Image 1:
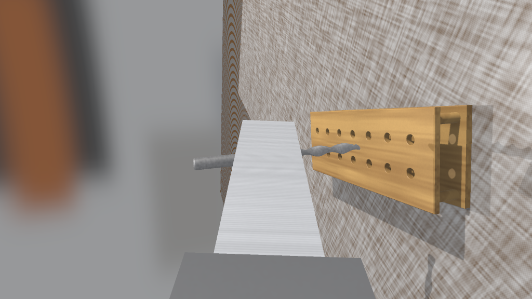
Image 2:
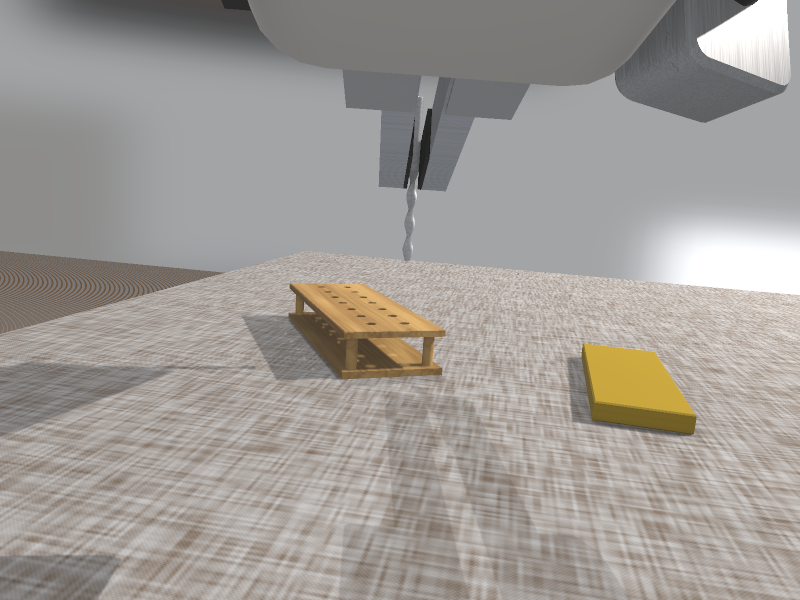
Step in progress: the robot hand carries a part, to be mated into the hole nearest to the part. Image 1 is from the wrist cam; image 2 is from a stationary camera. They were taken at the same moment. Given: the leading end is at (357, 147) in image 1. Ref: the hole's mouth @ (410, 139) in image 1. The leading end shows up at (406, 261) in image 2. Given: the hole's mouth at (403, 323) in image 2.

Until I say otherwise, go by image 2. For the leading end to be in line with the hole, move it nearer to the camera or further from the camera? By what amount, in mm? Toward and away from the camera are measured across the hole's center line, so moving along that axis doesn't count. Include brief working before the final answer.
Image 2: leading end at (406, 261), hole at (403, 323)
Image 1: leading end at (357, 147), hole at (410, 139)
Let g be the gap along the axis, d the offset away from image 2's camera, and s the offset to the right in image 2
s ≈ -0.6 mm
In image 2 it looks 28.4 mm out along the axis: 0.98 g + 0.21 d = 28.4
In image 1 it looks 0.7 mm across the axis (down is positive): -0.5 d - 0.87 s = 0.7
Solving: g = 29.1 mm, d = -0.4 mm
Answer: Further, 0.4 mm
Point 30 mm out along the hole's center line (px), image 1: (355, 145)
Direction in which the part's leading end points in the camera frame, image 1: [0.95, -0.09, 0.29]
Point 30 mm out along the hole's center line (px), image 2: (408, 259)
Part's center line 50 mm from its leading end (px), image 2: (414, 148)
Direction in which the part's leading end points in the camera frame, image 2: [-0.07, 0.98, 0.18]
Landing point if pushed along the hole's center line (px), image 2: (402, 323)
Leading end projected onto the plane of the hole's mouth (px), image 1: (410, 141)
